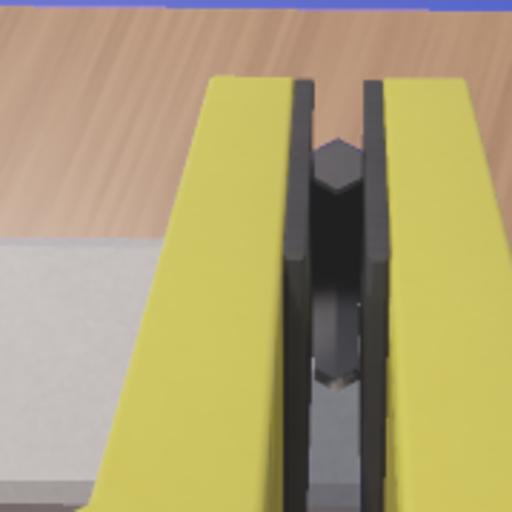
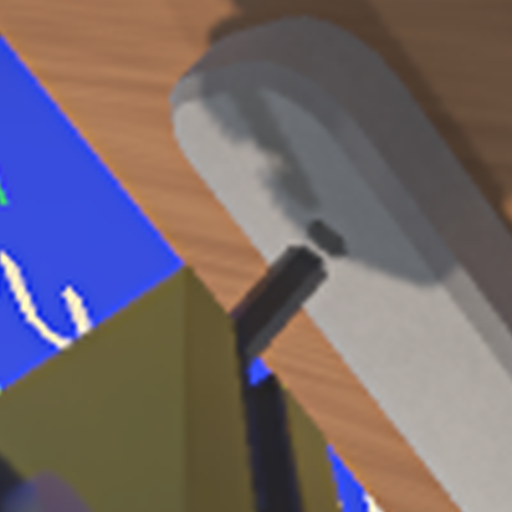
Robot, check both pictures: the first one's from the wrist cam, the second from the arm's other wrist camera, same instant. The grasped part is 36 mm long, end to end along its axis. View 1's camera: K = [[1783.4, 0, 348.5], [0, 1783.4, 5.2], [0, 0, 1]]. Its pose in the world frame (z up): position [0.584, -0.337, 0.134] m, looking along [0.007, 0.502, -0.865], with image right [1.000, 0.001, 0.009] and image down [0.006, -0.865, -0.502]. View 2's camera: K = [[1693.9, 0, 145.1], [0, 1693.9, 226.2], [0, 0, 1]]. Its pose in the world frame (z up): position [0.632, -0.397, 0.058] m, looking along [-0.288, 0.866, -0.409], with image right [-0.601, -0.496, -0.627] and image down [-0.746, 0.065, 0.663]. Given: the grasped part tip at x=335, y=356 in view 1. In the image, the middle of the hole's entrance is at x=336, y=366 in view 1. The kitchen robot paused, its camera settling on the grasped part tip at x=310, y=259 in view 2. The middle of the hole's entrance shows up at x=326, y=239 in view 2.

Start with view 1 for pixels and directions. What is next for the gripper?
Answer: It's lined up and straight, so push it straight in.
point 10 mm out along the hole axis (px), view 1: x=337, y=322
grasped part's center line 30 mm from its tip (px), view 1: x=337, y=202
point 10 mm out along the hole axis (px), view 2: x=249, y=327
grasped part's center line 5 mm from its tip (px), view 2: x=271, y=303
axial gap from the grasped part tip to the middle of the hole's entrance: 0.22 cm
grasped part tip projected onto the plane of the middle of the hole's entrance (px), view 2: x=326, y=240
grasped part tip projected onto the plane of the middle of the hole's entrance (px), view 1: x=335, y=365

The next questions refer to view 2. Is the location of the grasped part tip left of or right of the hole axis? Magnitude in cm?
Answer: right, 0.01 cm
